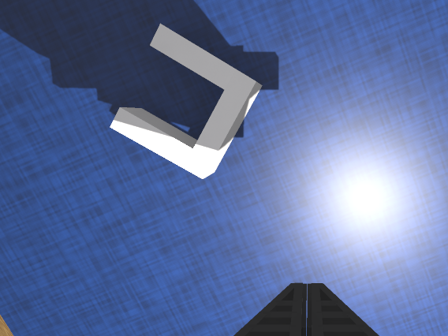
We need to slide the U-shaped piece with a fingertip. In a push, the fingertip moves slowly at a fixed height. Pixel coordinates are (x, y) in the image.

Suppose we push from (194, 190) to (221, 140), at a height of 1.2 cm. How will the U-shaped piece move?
It slides, and turns counterclockwise by about 25° (seen from above).
